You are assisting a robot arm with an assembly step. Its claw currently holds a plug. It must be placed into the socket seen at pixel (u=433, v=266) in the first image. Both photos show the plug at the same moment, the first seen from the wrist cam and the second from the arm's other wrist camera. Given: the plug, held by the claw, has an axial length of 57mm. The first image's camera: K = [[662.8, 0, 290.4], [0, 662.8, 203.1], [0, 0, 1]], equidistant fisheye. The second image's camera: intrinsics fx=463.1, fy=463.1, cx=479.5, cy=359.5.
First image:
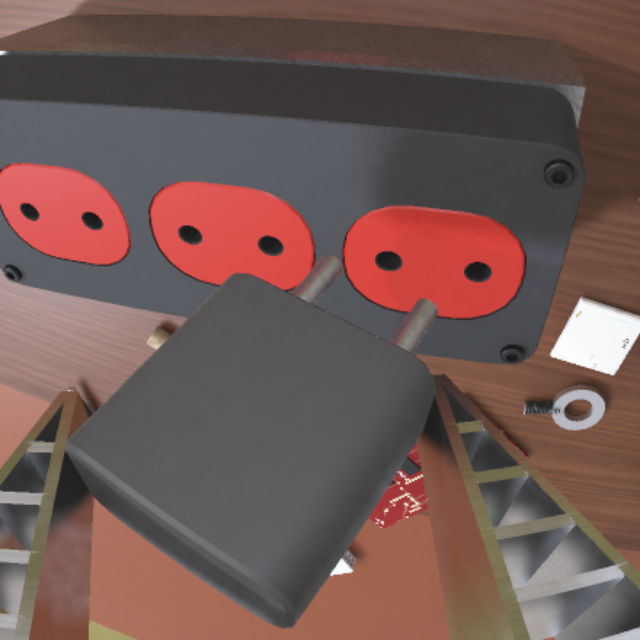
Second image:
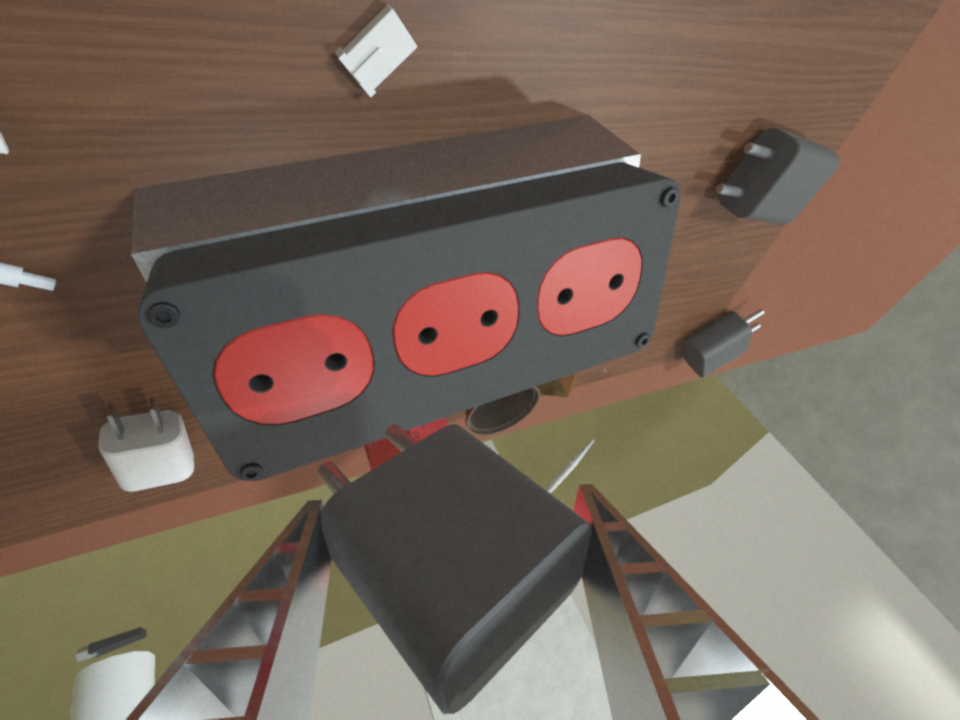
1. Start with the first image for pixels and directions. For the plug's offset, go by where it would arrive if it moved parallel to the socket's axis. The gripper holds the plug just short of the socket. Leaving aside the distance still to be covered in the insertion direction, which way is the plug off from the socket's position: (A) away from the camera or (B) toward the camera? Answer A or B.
B
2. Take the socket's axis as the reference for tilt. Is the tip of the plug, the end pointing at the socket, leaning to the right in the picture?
Yes
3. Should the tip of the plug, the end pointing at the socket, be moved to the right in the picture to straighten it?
No
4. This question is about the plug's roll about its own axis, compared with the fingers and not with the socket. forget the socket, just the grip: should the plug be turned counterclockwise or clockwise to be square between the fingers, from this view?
clockwise
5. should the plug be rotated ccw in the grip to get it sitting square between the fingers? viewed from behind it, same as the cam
no
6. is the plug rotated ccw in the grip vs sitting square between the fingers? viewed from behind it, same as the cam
yes
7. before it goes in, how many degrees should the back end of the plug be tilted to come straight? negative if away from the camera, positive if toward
+2°
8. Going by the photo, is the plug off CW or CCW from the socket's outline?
It's off 4° CW.
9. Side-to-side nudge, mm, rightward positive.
9.5 mm
